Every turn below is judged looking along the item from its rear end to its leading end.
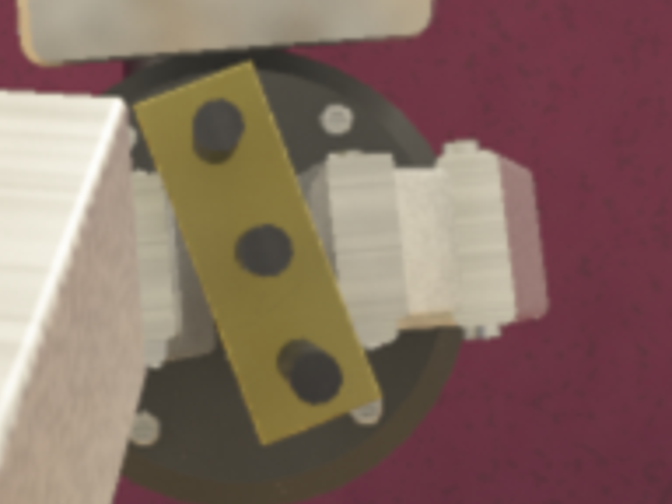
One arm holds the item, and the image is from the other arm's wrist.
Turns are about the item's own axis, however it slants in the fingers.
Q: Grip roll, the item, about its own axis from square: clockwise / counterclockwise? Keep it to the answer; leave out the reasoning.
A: clockwise

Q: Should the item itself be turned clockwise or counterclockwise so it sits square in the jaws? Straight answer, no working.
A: counterclockwise
